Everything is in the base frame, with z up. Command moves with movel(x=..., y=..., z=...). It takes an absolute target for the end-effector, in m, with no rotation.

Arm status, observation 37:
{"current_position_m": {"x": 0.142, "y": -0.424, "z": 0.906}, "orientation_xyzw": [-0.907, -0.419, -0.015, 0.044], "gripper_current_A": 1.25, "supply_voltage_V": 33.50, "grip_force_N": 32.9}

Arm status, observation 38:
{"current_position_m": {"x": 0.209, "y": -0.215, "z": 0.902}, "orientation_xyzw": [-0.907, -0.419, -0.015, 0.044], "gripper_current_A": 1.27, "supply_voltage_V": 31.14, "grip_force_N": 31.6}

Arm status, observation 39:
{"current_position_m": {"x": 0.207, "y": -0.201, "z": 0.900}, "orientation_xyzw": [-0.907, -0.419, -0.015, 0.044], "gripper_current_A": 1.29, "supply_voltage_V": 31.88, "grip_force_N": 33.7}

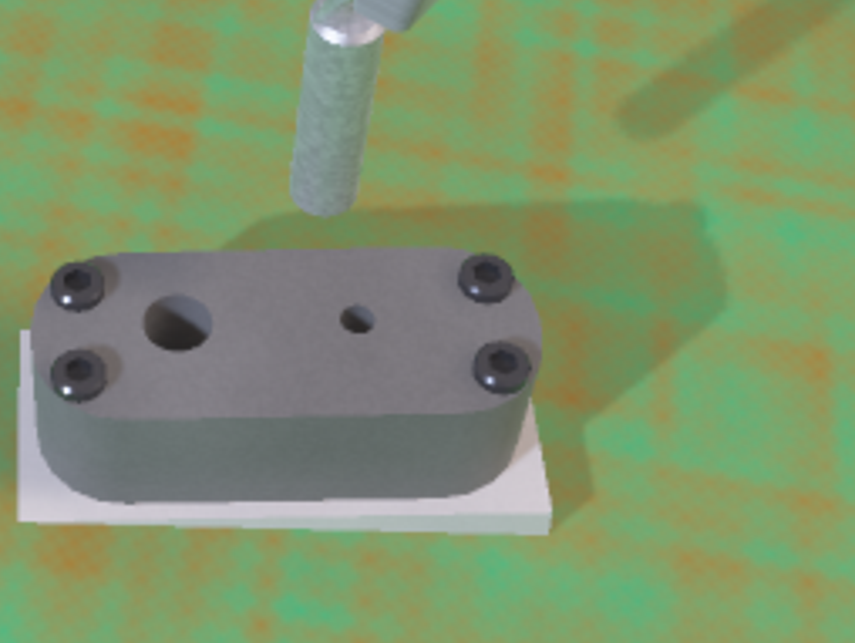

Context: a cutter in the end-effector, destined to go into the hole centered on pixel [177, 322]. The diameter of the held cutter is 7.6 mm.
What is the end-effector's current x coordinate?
0.207 m

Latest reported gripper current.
1.29 A
